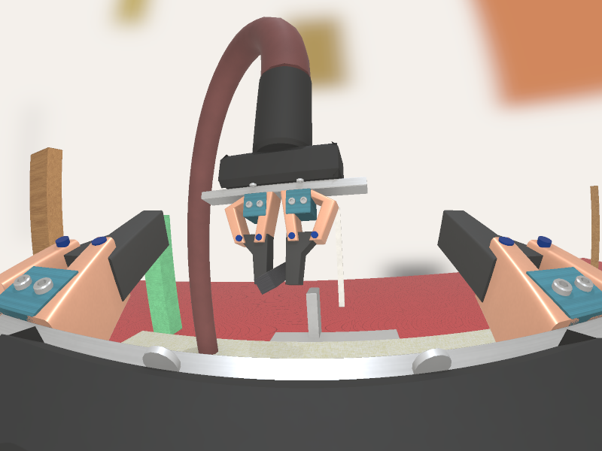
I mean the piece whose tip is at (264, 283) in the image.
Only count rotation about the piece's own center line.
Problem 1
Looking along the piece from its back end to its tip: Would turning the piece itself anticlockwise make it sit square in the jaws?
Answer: yes
